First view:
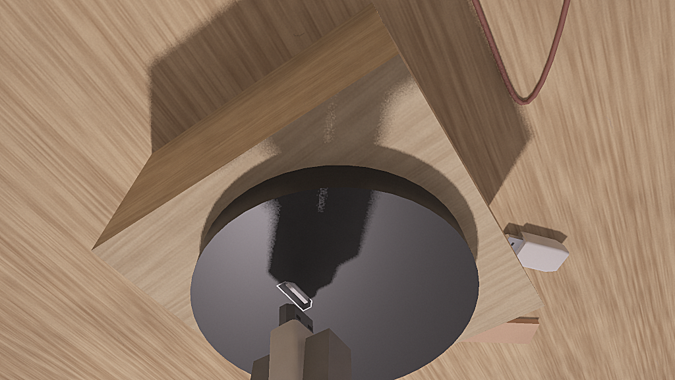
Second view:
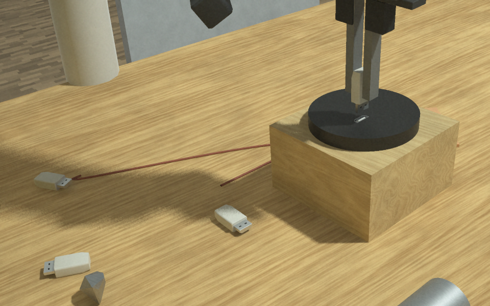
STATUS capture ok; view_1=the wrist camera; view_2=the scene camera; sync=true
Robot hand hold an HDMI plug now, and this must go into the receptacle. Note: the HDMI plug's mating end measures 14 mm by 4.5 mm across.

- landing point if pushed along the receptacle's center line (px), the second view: (360, 118)
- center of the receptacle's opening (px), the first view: (296, 295)
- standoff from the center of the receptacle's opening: 8.2 mm
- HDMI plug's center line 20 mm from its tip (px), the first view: (299, 370)
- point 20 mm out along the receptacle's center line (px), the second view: (361, 98)
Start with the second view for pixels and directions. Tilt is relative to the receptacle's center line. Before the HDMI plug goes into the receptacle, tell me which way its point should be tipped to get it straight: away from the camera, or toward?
Away
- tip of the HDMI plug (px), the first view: (298, 315)
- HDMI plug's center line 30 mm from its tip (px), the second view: (361, 77)
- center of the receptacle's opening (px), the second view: (360, 118)
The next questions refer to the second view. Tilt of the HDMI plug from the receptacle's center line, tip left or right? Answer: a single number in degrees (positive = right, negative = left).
0
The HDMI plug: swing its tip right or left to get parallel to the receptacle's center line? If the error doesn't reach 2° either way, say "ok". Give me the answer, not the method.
ok
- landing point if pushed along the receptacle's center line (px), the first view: (298, 296)
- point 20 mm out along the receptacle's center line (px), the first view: (294, 345)
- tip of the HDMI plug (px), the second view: (361, 109)
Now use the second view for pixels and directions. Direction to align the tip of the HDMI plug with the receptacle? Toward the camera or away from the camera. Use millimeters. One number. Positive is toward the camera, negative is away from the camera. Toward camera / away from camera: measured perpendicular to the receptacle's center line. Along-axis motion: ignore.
0.8
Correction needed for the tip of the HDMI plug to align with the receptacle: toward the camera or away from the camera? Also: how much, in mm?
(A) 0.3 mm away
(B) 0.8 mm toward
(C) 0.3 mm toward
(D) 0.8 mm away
B
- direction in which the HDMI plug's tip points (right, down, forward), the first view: [-0.09, -0.55, 0.83]
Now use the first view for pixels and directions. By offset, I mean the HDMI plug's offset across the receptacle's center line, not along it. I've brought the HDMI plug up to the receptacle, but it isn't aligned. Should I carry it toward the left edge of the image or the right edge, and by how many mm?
The left edge, 0.8 mm
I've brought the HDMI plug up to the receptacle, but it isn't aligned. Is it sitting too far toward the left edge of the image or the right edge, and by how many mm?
The right edge, 0.8 mm
